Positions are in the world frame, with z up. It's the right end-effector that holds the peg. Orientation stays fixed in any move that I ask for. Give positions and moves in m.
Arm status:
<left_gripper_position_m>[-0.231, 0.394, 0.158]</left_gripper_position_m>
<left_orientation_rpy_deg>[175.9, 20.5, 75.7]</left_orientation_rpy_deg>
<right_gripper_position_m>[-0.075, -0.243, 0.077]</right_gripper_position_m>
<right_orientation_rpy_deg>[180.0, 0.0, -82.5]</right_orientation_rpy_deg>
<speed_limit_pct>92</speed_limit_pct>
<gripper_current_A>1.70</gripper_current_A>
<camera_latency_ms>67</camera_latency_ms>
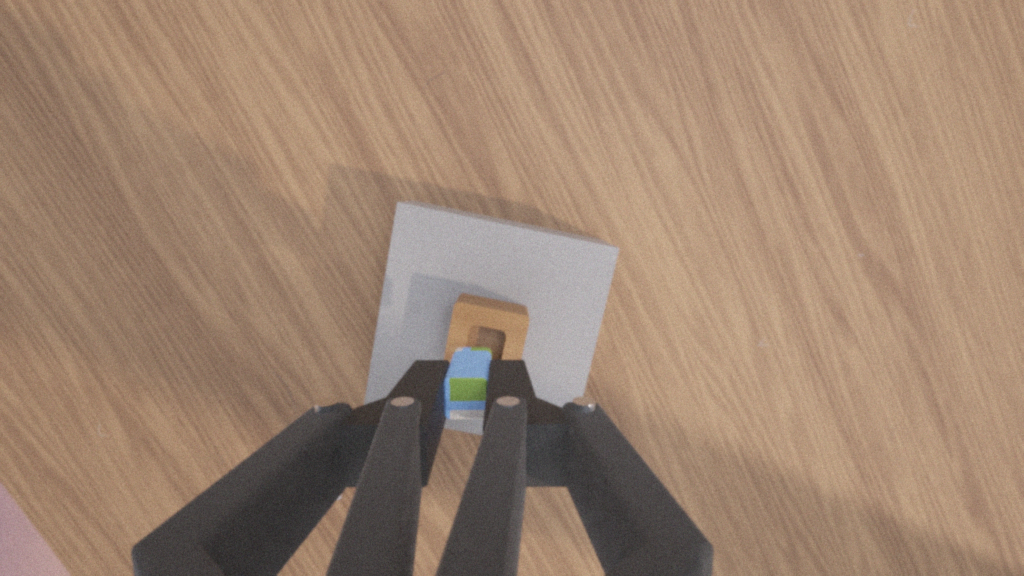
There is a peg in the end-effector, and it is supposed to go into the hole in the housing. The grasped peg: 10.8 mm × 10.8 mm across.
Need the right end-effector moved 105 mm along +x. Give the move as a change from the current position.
[0.105, 0.000, 0.000]
